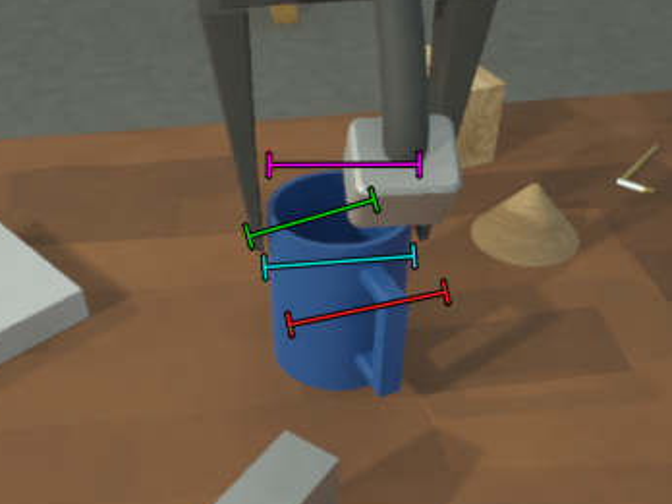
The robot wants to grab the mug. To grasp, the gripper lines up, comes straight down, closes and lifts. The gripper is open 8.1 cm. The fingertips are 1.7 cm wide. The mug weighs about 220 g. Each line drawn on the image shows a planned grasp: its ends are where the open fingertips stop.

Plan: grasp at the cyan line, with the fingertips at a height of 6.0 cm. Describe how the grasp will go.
It's held firmly, and lifts cleanly.
